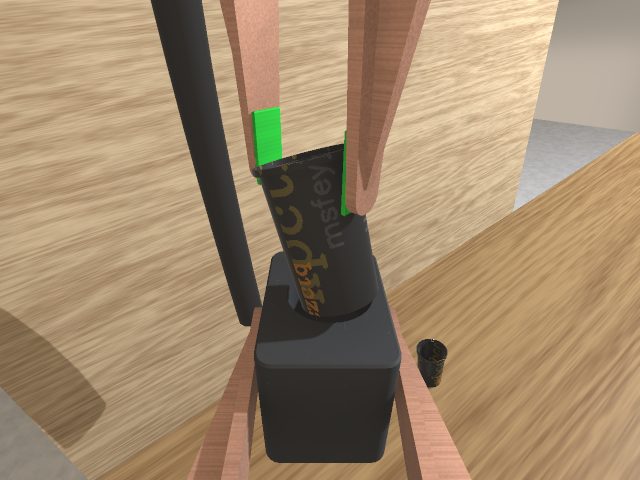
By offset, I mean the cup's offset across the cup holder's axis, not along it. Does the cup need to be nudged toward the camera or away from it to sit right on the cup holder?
Away from it
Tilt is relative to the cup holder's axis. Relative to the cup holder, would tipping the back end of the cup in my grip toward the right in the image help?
Yes
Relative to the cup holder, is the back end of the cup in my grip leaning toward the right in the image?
No
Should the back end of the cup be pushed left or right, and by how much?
Right, 15°
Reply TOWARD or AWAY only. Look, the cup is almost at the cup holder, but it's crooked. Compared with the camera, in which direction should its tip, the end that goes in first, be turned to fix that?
AWAY
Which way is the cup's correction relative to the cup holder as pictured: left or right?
Left
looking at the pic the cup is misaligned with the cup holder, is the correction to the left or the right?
to the left
